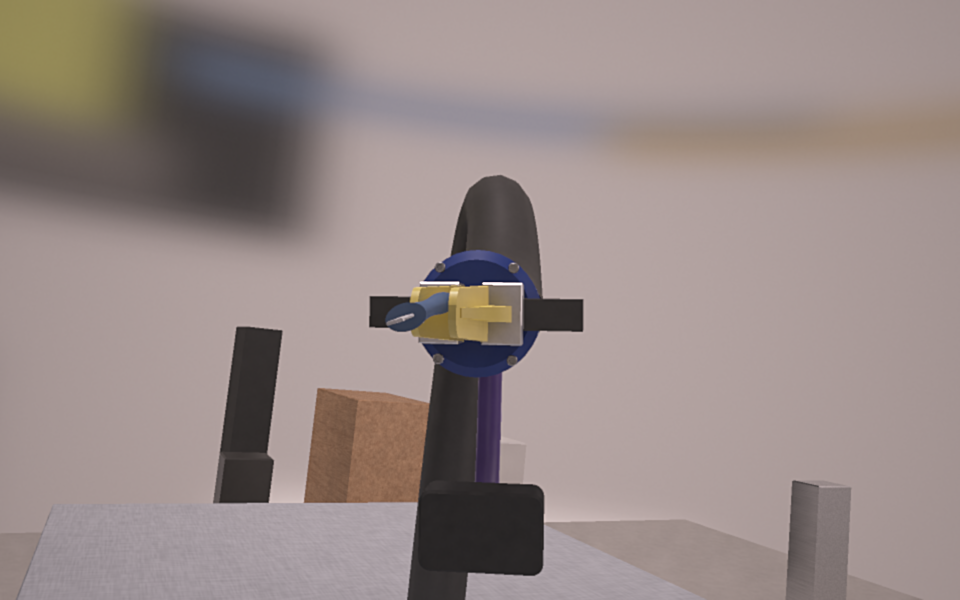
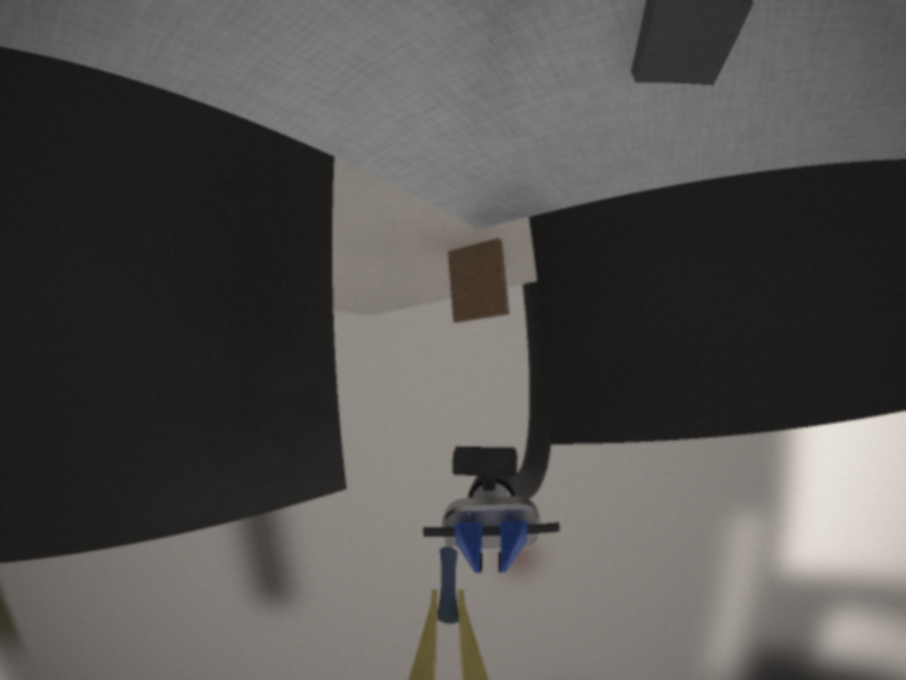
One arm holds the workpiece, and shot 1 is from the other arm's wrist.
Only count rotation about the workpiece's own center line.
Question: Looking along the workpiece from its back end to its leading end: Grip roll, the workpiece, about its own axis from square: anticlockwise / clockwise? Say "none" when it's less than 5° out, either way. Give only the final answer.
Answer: Clockwise
